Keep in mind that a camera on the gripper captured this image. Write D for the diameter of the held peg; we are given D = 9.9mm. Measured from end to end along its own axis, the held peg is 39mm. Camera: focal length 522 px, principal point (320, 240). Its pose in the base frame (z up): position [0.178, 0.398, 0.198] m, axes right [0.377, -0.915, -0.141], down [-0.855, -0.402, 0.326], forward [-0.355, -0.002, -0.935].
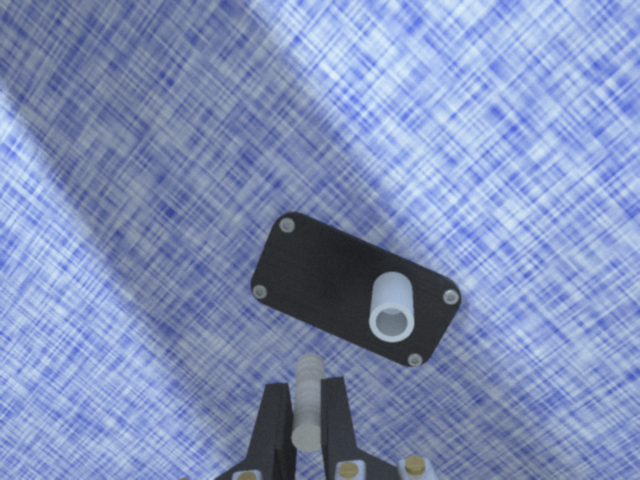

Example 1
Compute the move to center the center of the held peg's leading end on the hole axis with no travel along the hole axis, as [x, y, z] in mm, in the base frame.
[26.8, -19.6, 0.0]

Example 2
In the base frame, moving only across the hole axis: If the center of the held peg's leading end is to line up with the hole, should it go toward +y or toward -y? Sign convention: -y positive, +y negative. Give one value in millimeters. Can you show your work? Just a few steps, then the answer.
Move to the right ≈ 25.9 mm, along [0.26, -0.97, 0.00]
Move further from the camera ≈ -20.7 mm, along [-0.97, -0.26, 0.00]
y: 25.9 × -0.97 + -20.7 × -0.26 = -19.7 mm
Final answer: 19.7

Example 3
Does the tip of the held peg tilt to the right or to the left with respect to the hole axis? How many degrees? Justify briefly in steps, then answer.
Tip at (310, 365)
30 mm back along its center line: (309, 417)
If it were straight, that would be at (295, 418)
The difference has a component of 13.4 px to the right
At about 3.23 px/mm, that's 13.4 / 3.23 = 4.1 mm
Its back end leans asin(4.1 / 30) = 8° that way, so its tip points to the left
Final answer: Left, 8 deg

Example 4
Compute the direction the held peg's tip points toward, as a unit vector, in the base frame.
[-0.07, 0.12, -0.99]

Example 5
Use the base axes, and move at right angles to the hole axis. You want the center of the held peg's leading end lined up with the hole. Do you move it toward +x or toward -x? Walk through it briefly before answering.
Move to the right ≈ 25.9 mm, along [0.26, -0.97, 0.00]
Move further from the camera ≈ -20.7 mm, along [-0.97, -0.26, 0.00]
x: 25.9 × 0.26 + -20.7 × -0.97 = 26.8 mm
Final answer: +x

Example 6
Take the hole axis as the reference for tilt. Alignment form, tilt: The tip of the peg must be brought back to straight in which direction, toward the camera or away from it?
The tip must be brought back 2° toward the camera.

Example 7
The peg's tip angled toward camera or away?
away

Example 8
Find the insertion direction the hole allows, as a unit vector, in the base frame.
[0.00, 0.00, -1.00]

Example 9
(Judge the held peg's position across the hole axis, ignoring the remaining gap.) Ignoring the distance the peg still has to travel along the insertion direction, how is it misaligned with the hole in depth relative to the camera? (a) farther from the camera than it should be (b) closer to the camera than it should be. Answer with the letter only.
a

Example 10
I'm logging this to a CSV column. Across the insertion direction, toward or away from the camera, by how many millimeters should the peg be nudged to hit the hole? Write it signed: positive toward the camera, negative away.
20.7
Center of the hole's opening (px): (391, 322)
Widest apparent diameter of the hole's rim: 32 px
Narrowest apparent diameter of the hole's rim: 28 px
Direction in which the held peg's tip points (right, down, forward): [0.00, -0.32, 0.95]
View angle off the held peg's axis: 32 deg
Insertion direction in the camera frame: [0.14, -0.33, 0.93]

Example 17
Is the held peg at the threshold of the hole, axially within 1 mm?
No
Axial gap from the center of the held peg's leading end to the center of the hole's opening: 4.3 mm
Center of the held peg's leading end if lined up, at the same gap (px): (391, 328)
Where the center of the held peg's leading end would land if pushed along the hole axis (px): (312, 358)
